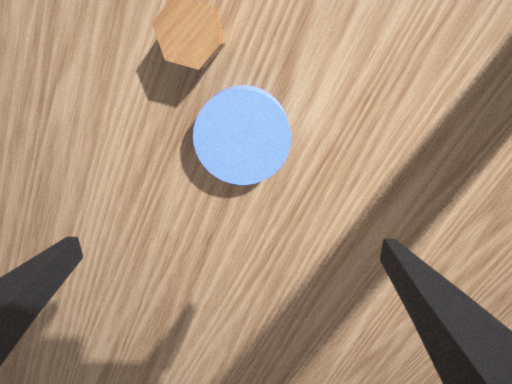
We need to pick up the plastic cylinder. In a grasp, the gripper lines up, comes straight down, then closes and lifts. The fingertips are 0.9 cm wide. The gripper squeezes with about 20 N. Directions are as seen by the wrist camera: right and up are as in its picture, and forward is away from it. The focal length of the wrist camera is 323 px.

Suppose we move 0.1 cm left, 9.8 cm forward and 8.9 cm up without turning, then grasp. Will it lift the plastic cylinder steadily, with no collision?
No

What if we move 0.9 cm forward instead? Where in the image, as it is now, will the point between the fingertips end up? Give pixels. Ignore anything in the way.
[232, 243]

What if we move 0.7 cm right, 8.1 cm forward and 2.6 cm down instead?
[252, 268]

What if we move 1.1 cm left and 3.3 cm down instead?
[198, 342]

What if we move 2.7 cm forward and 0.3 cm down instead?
[235, 244]
